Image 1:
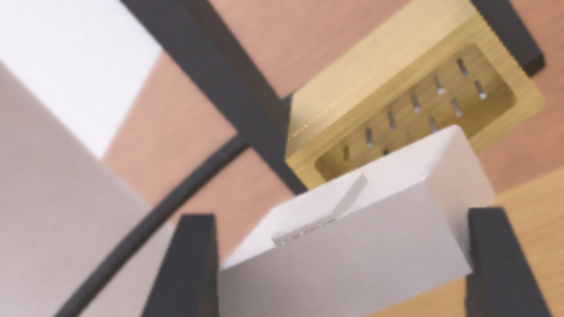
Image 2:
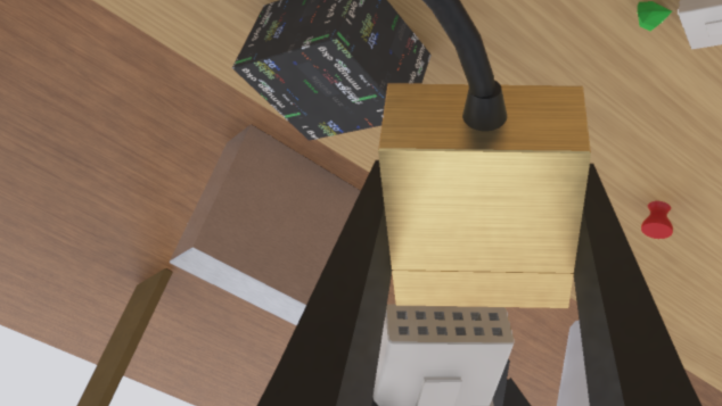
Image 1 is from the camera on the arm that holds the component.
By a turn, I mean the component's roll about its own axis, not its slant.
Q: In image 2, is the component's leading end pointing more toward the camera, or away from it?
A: toward
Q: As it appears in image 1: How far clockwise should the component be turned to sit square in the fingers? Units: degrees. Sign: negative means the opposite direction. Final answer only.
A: +28
